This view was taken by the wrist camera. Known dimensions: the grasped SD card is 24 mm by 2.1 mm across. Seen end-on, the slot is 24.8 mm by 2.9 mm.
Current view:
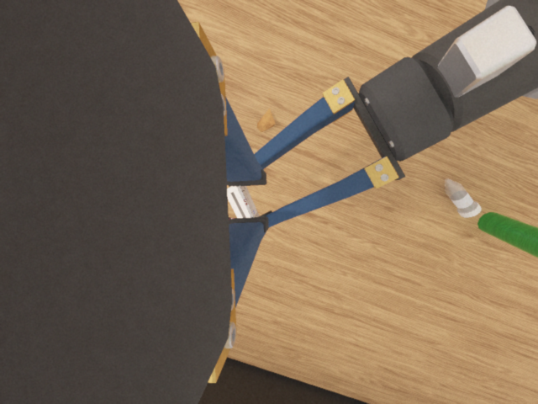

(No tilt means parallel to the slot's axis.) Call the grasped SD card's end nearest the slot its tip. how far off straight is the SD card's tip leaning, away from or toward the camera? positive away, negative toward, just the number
+10°
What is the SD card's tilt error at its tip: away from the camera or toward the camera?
The tip is off by 10° away from the camera.
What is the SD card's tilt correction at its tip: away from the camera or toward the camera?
The tip needs 10° toward the camera.
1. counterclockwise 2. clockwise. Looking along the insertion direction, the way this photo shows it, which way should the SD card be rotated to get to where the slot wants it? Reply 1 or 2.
1
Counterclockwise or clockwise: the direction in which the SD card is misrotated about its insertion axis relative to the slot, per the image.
clockwise
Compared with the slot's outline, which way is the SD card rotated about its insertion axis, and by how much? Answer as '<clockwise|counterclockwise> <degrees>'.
clockwise 4
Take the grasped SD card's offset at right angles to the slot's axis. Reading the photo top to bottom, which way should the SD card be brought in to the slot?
Toward the bottom
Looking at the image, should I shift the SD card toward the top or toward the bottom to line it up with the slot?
Shift it toward the bottom of the image.
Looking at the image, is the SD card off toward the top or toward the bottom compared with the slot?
It's off toward the top of the image.
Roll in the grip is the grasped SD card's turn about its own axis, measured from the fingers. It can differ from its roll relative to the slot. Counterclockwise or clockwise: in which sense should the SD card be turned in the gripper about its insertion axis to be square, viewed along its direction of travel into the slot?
Clockwise
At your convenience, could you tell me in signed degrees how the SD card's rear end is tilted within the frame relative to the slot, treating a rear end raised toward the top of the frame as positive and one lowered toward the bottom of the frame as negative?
-4°
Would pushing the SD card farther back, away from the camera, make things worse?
No
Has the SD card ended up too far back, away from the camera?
No
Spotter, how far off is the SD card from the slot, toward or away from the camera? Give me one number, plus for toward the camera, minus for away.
+13.1 mm
